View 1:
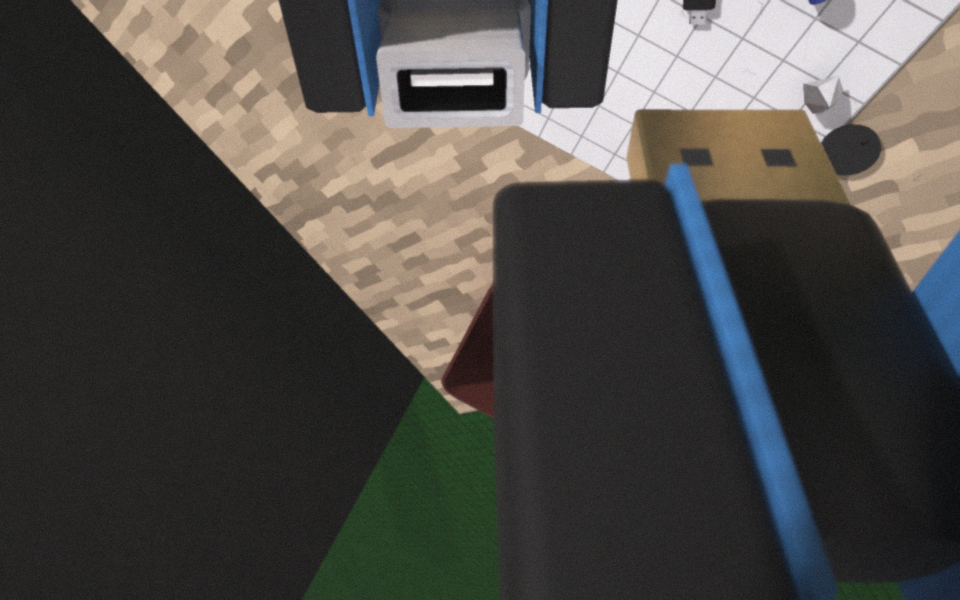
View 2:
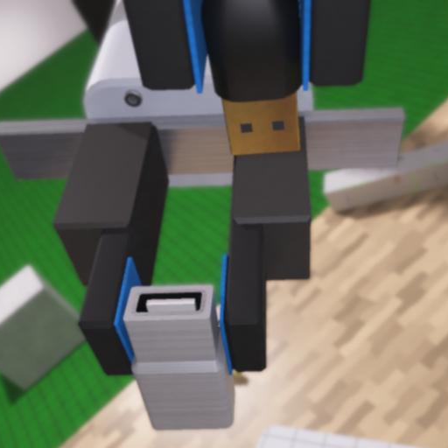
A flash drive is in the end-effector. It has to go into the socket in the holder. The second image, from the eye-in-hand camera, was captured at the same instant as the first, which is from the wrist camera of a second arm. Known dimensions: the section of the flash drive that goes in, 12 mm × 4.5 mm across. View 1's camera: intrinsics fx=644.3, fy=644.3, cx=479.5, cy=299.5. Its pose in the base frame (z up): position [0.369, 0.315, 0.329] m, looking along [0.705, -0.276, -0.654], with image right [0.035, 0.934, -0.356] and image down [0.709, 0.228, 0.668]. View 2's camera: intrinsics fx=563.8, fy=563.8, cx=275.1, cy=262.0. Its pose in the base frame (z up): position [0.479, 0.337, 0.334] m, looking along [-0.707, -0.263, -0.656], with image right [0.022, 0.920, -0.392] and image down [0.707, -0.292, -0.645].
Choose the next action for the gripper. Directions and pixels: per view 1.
Tilt the flash drive's rear end 4° to the right and 7° toward the viewer, pivoting on its tip. Move the flash drive 22.1 mm to the left and 4.3 mm away from the viewer. Then slide it straight in.
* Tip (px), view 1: (712, 133)
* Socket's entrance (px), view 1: (452, 90)
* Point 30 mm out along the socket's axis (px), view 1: (441, 245)
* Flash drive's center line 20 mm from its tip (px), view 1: (782, 357)
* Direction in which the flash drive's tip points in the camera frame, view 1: [0.04, -0.77, 0.64]
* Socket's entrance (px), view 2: (169, 302)
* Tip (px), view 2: (265, 145)
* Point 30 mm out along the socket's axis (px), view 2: (139, 174)
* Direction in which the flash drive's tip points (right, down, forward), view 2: [0.08, 0.64, 0.77]
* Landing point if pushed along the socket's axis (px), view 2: (272, 267)
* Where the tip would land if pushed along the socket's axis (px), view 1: (639, 3)

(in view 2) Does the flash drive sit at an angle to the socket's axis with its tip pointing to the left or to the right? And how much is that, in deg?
4° right

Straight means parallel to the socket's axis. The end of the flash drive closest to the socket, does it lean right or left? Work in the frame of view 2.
It leans right.
